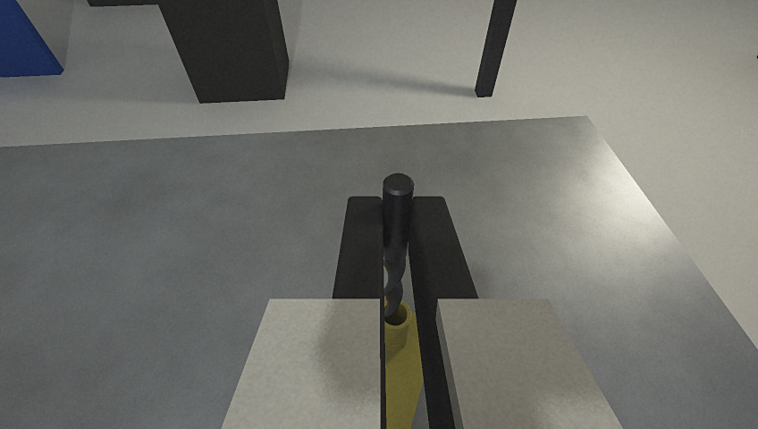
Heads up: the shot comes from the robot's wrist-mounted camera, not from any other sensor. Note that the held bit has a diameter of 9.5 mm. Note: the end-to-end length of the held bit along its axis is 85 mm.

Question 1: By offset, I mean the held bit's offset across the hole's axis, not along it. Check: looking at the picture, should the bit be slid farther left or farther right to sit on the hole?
Farther right
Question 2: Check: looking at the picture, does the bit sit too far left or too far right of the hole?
Too far left
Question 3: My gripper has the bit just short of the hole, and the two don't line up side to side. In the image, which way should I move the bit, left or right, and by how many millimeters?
Right, 1.9 mm
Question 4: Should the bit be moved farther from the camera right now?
Yes
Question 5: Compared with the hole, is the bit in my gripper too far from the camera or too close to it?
It's too close to the camera.
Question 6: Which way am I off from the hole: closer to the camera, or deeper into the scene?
Closer to the camera.
